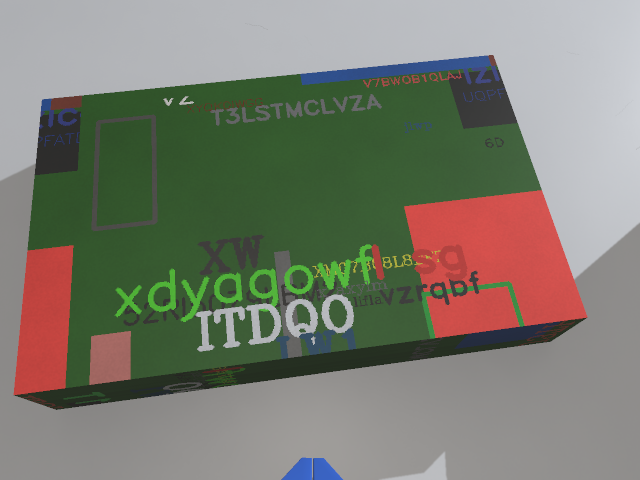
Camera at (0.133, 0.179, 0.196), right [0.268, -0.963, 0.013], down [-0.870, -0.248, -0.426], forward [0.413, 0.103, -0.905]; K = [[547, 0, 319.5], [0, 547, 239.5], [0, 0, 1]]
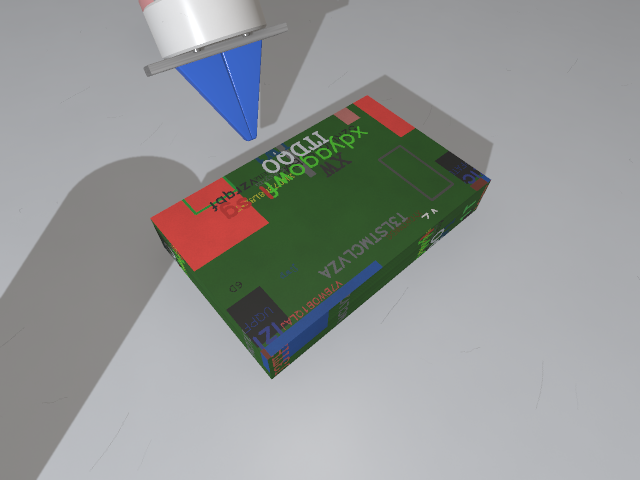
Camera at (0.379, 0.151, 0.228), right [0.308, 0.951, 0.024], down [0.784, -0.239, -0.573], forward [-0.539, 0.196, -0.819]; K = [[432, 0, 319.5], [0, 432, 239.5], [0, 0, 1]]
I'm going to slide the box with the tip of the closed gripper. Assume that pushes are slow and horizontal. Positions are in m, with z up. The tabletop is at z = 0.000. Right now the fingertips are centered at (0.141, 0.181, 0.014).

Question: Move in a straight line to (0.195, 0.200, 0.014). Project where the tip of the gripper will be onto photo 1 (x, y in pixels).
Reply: (304, 290)

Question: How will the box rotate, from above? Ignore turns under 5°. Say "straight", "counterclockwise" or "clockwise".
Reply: straight
